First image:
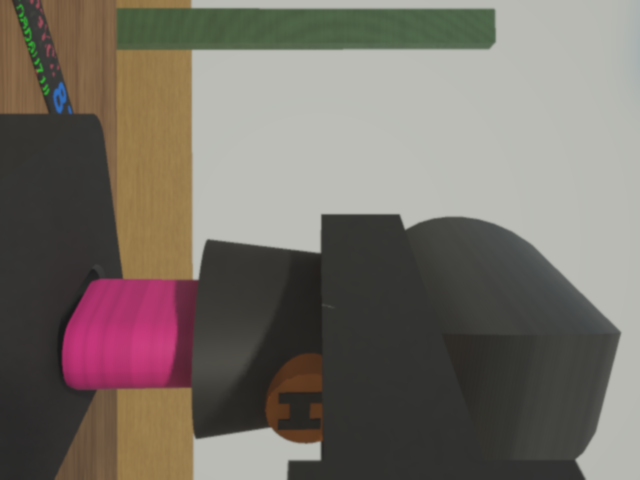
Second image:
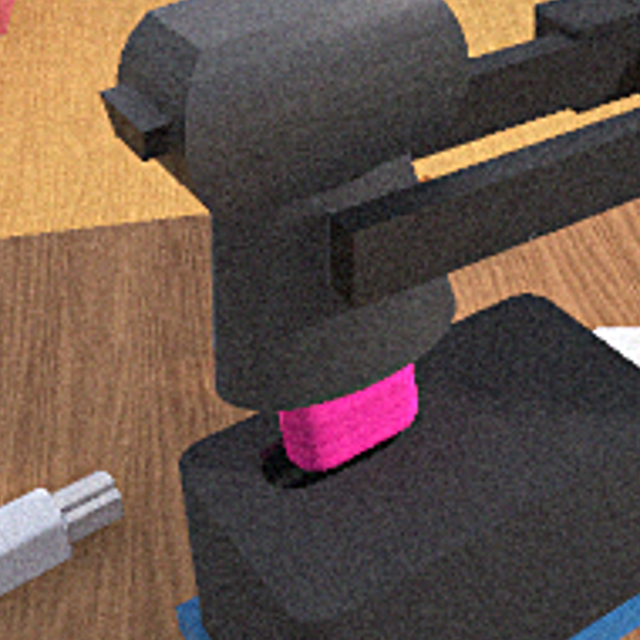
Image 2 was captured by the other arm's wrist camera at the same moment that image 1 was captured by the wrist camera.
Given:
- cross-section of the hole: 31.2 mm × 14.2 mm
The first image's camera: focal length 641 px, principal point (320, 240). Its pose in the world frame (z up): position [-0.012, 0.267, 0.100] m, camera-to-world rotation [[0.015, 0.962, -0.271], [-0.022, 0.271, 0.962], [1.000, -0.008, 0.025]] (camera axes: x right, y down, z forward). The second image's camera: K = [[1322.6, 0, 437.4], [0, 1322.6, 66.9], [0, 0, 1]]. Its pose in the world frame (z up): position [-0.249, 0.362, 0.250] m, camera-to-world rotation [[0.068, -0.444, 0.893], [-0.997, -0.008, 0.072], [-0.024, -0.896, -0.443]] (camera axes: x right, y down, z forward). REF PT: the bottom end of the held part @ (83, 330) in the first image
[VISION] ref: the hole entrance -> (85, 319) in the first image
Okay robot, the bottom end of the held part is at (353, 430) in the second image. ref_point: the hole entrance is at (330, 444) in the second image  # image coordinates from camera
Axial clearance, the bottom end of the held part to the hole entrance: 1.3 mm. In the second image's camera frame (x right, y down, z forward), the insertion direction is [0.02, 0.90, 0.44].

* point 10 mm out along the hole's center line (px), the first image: (132, 319)
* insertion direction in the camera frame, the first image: [-1.00, 0.01, -0.03]
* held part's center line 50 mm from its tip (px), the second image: (321, 236)
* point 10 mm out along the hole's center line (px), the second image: (327, 408)
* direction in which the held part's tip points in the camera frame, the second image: [0.10, 0.89, 0.44]
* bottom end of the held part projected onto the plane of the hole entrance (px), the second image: (354, 435)
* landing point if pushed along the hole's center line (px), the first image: (76, 330)
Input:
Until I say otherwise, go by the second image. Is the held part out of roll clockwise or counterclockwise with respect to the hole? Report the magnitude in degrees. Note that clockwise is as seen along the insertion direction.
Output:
clockwise, 1.3°
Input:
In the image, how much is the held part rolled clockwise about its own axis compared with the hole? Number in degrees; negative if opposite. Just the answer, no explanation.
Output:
1.3
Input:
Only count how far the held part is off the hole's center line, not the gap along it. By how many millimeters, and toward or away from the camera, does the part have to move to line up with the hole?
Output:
2.1 mm toward the camera.
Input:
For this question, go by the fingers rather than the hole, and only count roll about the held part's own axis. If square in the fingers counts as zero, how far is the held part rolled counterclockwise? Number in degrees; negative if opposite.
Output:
0.1
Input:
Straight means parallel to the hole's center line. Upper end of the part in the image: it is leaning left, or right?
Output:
left
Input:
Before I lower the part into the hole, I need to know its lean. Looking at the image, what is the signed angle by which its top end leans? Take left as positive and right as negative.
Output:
4.3°
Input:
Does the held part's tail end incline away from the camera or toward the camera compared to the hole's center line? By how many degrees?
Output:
away, 0.6°
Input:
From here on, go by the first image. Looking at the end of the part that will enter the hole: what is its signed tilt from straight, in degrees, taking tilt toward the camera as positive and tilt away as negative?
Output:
4.3°
